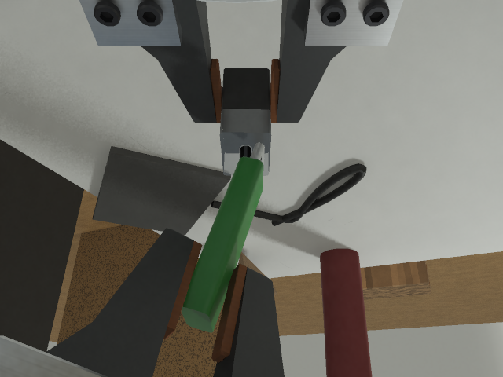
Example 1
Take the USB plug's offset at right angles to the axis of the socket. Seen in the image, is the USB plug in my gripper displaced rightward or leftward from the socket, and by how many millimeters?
Rightward, 3.7 mm
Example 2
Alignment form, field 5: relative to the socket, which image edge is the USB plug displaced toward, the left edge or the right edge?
Right edge
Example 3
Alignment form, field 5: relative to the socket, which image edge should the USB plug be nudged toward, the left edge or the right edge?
Left edge
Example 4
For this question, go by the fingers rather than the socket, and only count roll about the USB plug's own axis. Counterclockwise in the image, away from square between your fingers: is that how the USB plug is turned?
Yes
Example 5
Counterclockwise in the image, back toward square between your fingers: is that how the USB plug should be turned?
No
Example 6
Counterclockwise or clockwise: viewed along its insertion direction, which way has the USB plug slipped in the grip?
It has slipped counterclockwise in the grip.
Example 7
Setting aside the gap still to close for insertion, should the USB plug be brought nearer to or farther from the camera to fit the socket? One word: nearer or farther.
farther
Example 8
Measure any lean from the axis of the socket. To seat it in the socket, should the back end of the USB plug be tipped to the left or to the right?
right
